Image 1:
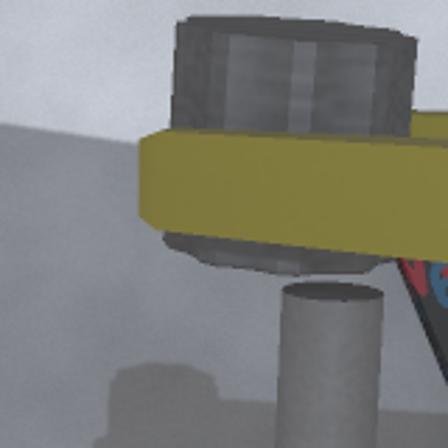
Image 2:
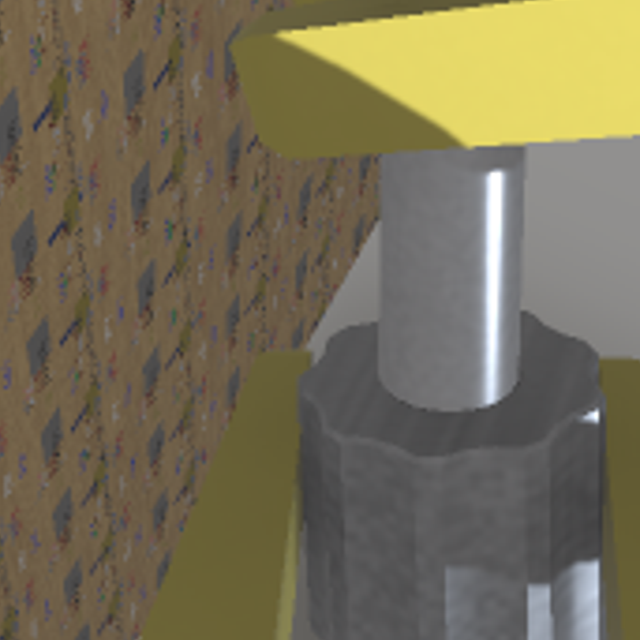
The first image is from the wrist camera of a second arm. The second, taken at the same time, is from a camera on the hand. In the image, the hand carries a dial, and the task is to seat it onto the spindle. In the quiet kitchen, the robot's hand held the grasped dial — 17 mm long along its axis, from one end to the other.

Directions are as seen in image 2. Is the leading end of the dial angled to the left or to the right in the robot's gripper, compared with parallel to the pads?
left

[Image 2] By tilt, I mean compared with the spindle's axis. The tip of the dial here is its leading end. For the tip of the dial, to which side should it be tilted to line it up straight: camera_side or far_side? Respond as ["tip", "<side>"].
["tip", "camera_side"]

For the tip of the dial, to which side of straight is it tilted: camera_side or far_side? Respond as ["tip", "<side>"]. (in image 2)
["tip", "far_side"]

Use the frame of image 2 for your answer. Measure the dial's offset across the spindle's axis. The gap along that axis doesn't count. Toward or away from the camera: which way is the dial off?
Away from the camera

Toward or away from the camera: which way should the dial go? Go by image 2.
Toward the camera
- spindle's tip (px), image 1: [333, 291]
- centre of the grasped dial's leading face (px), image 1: [280, 249]
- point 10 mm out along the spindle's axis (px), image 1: [339, 162]
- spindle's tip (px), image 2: [448, 371]
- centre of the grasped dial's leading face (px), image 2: [451, 375]
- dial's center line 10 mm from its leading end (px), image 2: [456, 520]
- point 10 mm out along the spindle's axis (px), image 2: [445, 517]
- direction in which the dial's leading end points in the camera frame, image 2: [-0.03, -0.93, -0.36]
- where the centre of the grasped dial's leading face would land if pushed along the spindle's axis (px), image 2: [452, 331]
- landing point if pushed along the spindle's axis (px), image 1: [278, 286]

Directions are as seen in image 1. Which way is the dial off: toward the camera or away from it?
Away from the camera, 0.8 mm.

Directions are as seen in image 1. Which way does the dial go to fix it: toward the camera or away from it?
Toward the camera, 0.8 mm.
